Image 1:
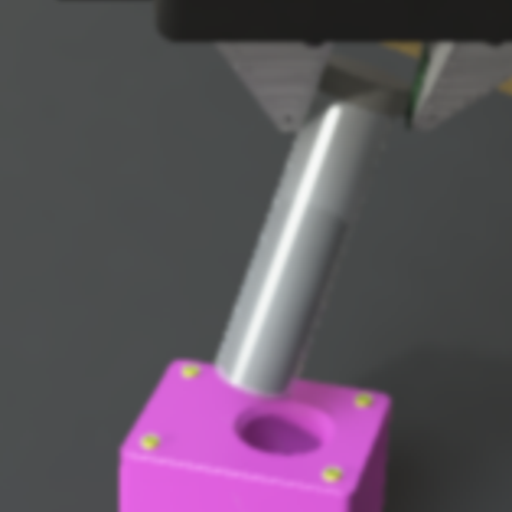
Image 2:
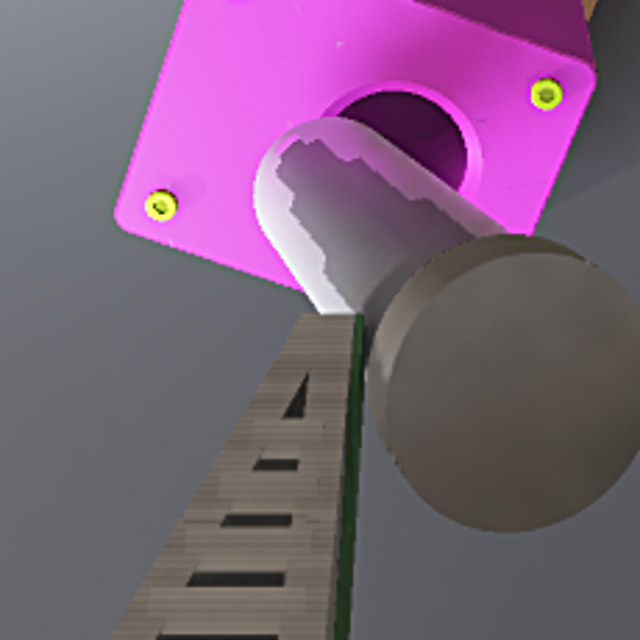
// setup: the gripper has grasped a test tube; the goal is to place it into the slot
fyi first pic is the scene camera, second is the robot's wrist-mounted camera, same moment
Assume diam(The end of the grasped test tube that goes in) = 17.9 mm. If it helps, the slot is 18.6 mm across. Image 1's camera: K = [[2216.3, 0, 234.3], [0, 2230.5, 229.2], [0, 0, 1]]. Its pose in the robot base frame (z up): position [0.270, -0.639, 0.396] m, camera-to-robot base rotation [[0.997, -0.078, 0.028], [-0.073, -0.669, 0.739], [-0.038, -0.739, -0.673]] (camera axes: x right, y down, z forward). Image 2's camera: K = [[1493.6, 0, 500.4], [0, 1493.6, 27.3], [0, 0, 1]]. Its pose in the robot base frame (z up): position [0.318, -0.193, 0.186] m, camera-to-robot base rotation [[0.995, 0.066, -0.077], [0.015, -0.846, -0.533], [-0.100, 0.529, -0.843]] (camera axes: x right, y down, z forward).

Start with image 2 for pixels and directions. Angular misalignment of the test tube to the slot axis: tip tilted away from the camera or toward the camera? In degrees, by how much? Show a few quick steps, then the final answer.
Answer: Tip at (327, 189)
50 mm back along its center line: (442, 307)
If it were straight, that would be at (263, 412)
The difference has a component of 120.8 px toward the camera
At about 10.12 px/mm, that's 120.8 / 10.12 = 11.9 mm
Its back end leans asin(11.9 / 50) = 14° that way, so its tip points away from the camera
Answer: Away, 14°

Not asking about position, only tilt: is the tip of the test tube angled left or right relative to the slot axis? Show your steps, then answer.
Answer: Tip at (327, 189)
50 mm back along its center line: (442, 307)
If it were straight, that would be at (263, 412)
The difference has a component of 150.4 px right
At about 11.35 px/mm, that's 150.4 / 11.35 = 13.3 mm
Its back end leans asin(13.3 / 50) = 15° that way, so its tip points left
Answer: Left

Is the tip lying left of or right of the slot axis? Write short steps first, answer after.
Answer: Tip at (327, 189), slot at (394, 164)
Gap along the axis ≈ 10.7 mm
Pushed straight in, it lands at (336, 155)
Its miss has a component of 58.3 px left
Scale that way ≈ 7.89 px/mm
Offset = 58.3 / 7.89 = 7.4 mm
Answer: Left

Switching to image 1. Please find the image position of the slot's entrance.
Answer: (284, 427)

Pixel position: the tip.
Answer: (252, 383)

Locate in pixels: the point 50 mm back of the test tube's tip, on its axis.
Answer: (330, 170)

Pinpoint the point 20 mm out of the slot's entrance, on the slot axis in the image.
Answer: (288, 348)

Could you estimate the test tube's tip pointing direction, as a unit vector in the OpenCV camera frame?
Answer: [-0.33, 0.92, 0.23]

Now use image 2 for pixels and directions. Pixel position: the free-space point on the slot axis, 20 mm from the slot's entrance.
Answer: (382, 230)

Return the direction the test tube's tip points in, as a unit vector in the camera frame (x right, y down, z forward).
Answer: [-0.31, -0.11, 0.94]

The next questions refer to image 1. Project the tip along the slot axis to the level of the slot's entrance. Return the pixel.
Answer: (250, 425)
